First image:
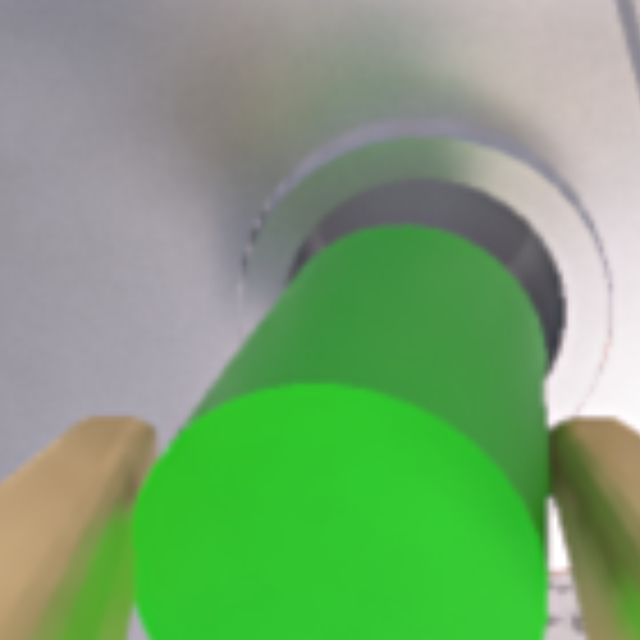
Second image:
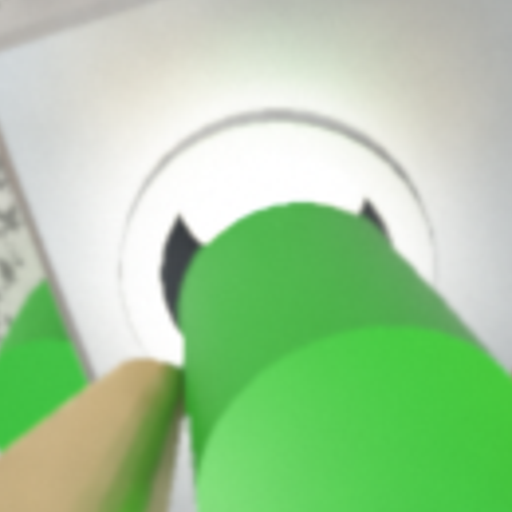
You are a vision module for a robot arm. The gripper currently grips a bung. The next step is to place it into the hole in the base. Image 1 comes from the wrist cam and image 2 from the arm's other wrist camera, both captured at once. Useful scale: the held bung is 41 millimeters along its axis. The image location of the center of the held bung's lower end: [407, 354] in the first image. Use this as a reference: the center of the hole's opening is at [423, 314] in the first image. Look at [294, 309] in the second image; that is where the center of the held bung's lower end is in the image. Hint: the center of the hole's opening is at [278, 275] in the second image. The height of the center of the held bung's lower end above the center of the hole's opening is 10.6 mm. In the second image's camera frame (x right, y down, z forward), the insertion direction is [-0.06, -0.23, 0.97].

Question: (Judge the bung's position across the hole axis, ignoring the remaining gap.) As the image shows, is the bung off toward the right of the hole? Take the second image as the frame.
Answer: Yes

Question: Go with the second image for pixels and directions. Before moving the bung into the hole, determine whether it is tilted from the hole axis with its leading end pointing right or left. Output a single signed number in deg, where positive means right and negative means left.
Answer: -7

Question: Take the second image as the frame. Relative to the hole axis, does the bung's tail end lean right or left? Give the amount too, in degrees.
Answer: right, 7 deg

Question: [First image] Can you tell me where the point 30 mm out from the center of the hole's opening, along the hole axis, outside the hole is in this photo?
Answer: [424, 445]

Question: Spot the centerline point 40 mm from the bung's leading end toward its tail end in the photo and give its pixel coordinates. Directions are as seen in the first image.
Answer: [336, 572]

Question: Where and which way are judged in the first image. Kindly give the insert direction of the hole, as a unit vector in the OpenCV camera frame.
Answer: [0.06, -0.24, 0.97]

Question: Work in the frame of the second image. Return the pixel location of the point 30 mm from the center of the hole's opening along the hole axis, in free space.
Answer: [287, 384]

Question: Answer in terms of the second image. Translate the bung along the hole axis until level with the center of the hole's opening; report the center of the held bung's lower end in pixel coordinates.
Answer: [291, 275]

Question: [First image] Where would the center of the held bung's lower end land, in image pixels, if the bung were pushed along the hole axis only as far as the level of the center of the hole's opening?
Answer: [408, 314]

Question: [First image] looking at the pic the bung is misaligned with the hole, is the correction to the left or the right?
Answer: to the right

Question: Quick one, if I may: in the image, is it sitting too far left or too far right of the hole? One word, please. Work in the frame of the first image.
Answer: left
